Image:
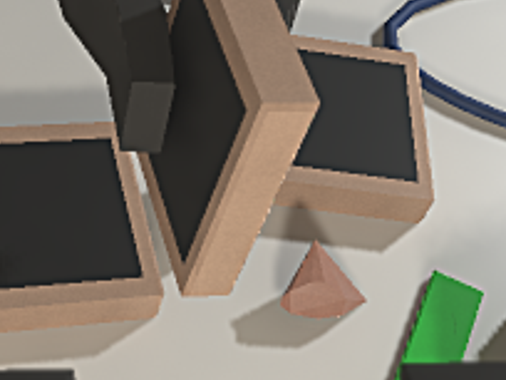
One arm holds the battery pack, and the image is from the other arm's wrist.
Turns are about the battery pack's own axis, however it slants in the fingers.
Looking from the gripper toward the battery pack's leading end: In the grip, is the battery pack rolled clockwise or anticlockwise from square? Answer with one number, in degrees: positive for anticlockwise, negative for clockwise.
5.3
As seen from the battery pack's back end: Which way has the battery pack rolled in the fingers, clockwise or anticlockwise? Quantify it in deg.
Anticlockwise, 5.3 deg
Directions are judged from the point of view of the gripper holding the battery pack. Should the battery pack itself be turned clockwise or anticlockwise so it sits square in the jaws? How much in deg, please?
Clockwise, 5.3 deg
